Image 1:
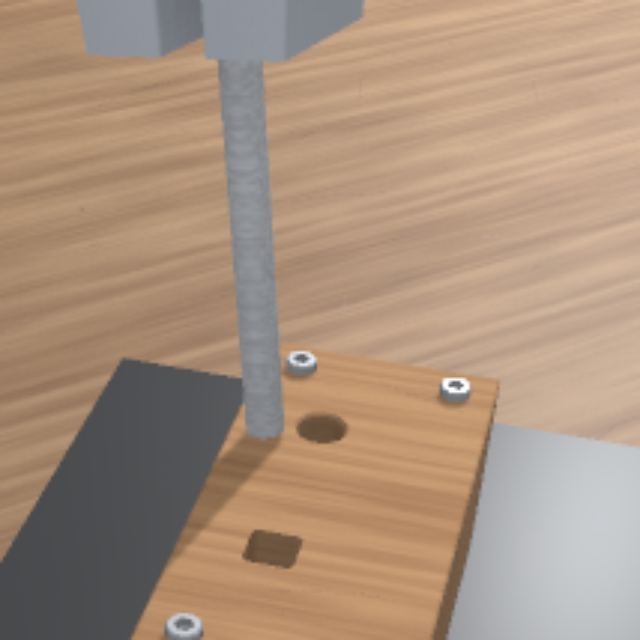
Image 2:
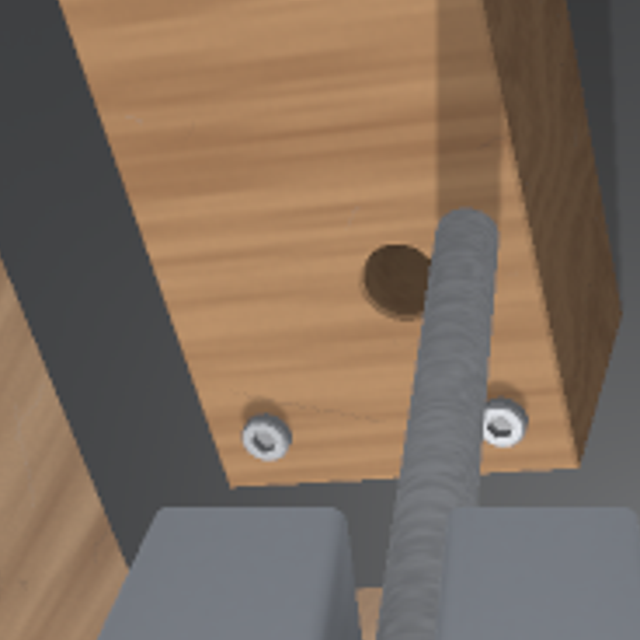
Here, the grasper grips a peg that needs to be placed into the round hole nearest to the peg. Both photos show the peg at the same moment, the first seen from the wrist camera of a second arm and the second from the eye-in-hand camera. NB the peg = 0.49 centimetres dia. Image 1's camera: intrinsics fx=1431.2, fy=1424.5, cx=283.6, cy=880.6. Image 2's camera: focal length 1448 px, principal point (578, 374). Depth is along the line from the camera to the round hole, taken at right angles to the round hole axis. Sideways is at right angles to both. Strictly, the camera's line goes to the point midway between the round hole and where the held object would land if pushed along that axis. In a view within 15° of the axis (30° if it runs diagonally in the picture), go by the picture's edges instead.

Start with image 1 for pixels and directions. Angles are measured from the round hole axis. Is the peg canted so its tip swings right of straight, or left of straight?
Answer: Right
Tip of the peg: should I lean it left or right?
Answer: Left.
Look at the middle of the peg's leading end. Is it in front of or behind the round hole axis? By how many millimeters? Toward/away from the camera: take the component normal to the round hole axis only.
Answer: In front, 2.4 mm
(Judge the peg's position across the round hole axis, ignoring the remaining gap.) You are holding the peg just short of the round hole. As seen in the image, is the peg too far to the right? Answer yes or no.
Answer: No
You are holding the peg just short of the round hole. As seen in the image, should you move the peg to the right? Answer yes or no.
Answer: Yes
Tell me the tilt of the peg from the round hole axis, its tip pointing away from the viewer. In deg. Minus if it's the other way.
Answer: -9.0
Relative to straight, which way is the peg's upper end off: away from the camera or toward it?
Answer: Its upper end is off away from the camera.
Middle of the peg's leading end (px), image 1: (265, 430)
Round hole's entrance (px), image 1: (321, 427)
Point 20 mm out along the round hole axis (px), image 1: (332, 279)
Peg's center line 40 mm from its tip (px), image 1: (241, 82)
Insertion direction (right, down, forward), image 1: [-0.05, 0.64, 0.77]
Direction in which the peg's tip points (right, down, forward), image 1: [0.06, 0.75, 0.66]
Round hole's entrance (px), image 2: (400, 282)
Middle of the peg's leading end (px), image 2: (467, 236)
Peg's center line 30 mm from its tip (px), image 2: (437, 499)
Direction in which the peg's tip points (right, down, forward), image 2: [0.00, -0.61, 0.79]
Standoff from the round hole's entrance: 0.6 mm
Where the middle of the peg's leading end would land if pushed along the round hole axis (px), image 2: (469, 232)
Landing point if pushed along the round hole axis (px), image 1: (265, 434)
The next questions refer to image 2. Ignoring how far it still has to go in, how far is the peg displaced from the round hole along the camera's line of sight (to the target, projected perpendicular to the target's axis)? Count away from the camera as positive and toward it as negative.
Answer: -7.0 mm
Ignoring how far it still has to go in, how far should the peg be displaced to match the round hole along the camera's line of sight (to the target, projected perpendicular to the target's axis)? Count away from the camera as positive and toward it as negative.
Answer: +7.0 mm
